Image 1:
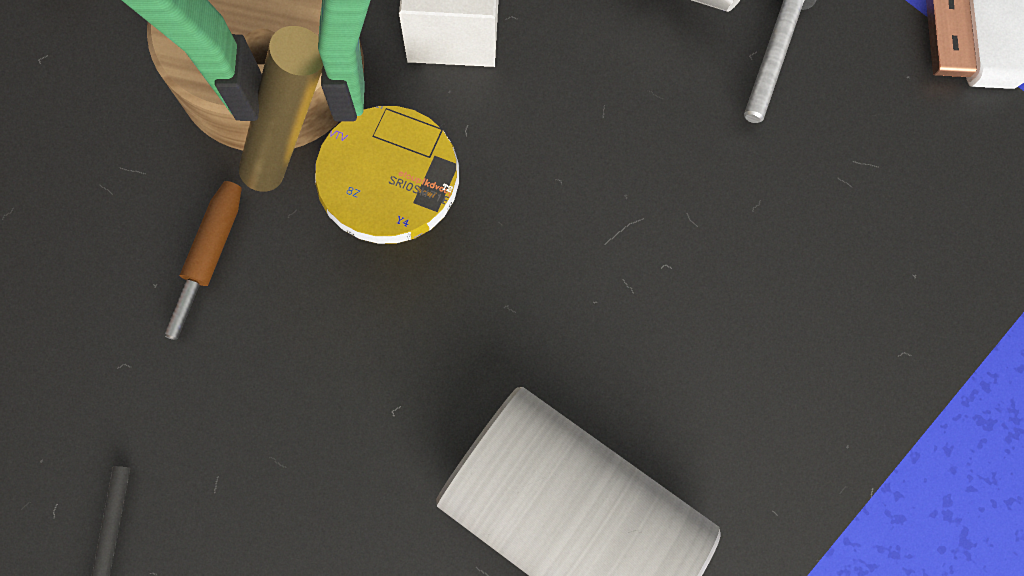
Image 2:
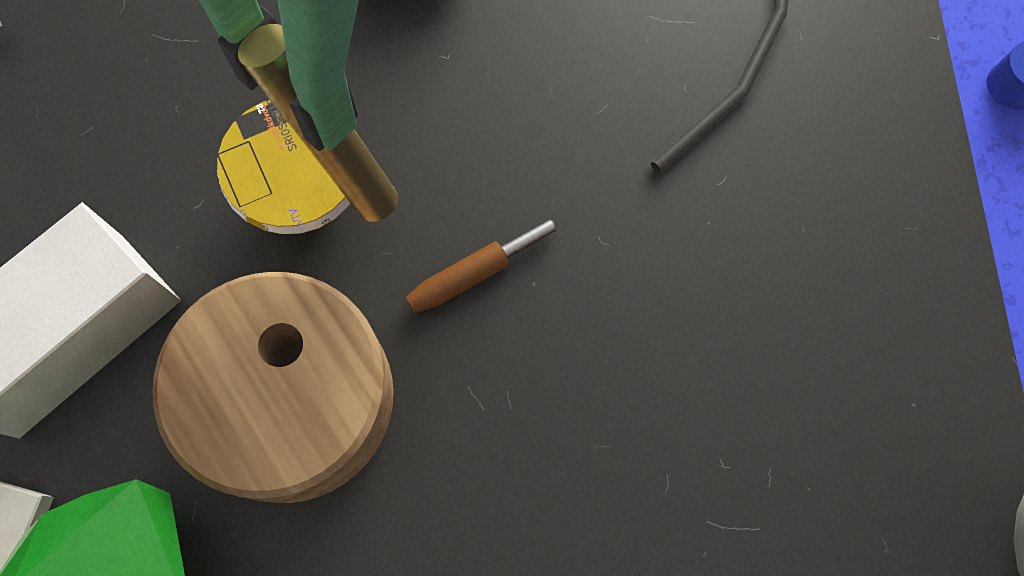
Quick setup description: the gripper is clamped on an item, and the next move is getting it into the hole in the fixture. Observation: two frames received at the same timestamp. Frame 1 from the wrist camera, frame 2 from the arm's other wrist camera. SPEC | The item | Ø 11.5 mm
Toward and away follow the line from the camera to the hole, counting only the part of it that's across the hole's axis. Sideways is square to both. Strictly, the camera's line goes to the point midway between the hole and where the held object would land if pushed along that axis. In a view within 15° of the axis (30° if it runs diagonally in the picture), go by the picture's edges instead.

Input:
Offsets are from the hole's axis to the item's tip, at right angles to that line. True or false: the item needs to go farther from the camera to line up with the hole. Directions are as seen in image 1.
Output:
True
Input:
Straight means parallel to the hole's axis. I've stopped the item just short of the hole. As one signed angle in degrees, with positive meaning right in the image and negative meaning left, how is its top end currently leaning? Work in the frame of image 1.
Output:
19.1°
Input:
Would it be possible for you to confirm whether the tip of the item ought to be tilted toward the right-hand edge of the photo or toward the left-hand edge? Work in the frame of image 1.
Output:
It ought to be tilted toward the right-hand edge.
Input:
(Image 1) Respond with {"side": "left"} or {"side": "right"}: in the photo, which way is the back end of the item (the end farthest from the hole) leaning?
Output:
{"side": "right"}
